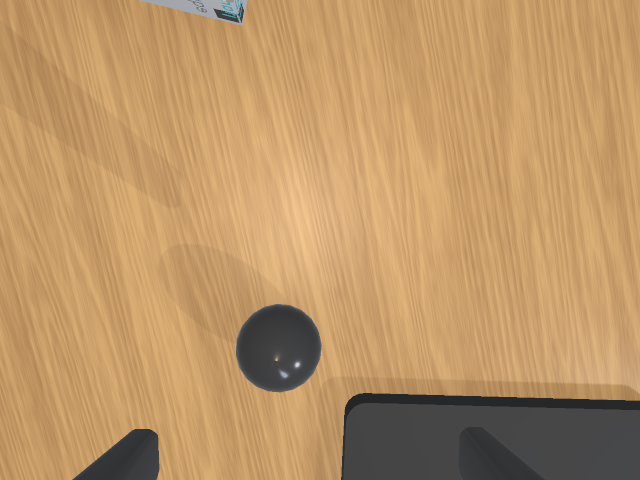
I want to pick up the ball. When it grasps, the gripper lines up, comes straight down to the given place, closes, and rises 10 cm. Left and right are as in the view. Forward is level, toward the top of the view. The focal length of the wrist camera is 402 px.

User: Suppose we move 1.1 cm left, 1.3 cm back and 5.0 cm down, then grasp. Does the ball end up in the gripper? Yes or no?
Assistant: No
